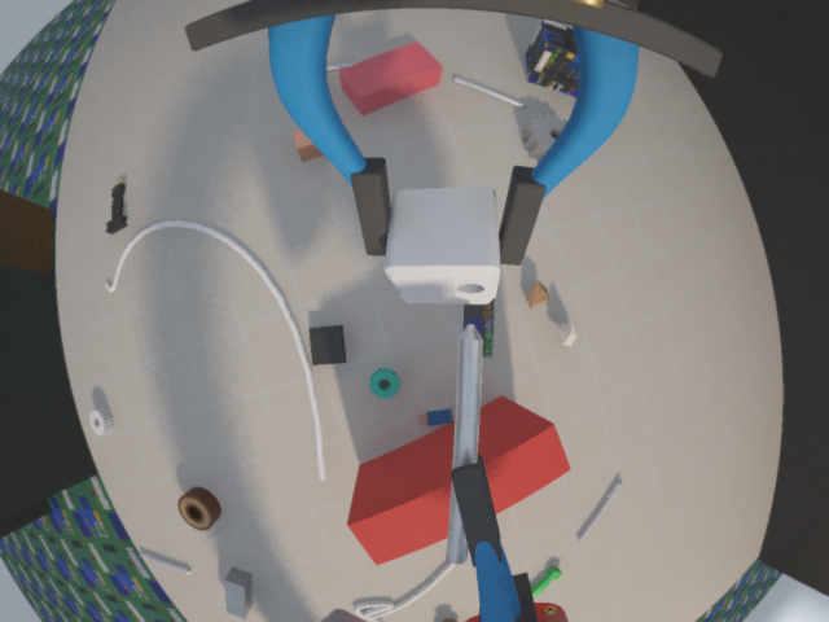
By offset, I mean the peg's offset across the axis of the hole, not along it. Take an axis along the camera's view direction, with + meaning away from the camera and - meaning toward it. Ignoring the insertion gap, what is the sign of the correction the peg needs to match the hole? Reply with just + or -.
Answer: -

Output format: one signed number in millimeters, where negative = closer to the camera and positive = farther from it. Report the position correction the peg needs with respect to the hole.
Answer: -7

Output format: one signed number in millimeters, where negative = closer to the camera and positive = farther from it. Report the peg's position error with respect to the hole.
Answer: 7

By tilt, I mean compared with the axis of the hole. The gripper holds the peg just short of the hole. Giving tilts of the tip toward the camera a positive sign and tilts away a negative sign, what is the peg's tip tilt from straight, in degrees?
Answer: +11°
